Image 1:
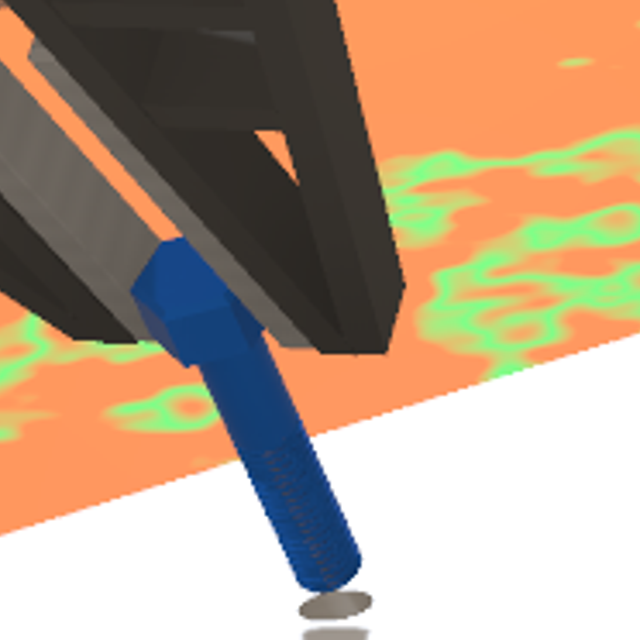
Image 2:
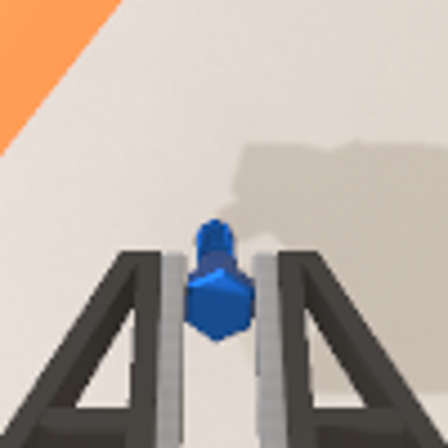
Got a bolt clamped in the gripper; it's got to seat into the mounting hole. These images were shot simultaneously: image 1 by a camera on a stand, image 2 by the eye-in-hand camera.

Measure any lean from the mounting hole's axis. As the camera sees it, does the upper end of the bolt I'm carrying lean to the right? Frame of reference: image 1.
No

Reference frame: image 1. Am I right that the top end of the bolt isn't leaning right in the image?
Yes

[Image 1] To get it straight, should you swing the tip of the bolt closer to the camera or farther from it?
closer

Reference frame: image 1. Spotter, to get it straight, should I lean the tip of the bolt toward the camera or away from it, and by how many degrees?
Toward the camera, 22°
